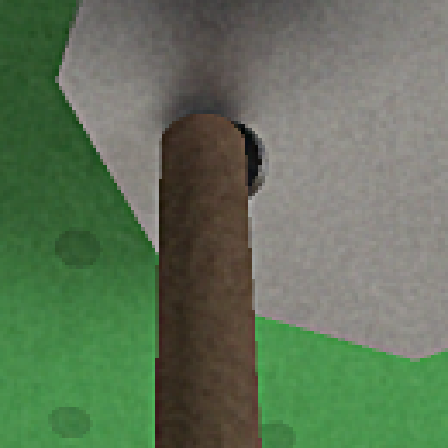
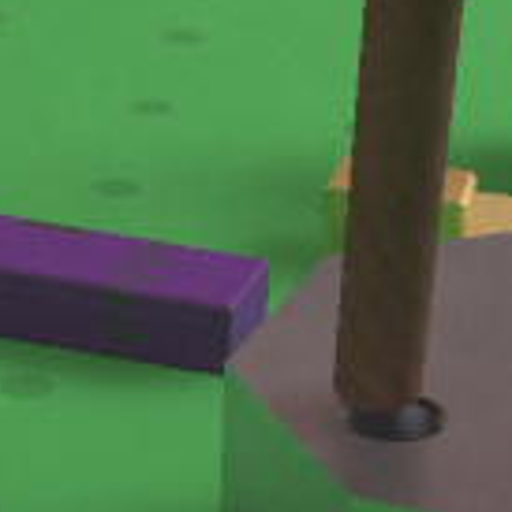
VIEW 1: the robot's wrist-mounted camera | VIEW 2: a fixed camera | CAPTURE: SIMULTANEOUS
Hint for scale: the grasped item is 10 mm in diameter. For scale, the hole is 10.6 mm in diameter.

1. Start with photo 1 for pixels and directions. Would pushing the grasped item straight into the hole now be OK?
Not yet. Tilt the grasped item's back end 11° toward the camera, pivoting on its tip. Move the grasped item 1.8 mm right and 3.7 mm away from the camera. Then guide it straight in.
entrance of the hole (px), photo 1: [217, 164]
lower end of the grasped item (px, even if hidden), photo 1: [202, 140]
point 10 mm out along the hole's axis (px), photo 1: [217, 205]
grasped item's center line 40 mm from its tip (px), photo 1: [207, 401]
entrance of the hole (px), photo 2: [392, 416]
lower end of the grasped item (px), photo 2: [376, 393]
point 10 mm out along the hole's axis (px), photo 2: [398, 335]
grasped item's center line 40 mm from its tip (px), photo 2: [405, 92]
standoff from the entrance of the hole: 0.9 mm
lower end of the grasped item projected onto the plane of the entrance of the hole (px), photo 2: [376, 400]
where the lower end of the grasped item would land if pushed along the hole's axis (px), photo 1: [202, 136]
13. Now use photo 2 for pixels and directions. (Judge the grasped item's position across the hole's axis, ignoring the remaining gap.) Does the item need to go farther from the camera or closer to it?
Closer to the camera, by 3.6 mm.
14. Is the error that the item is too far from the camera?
Yes
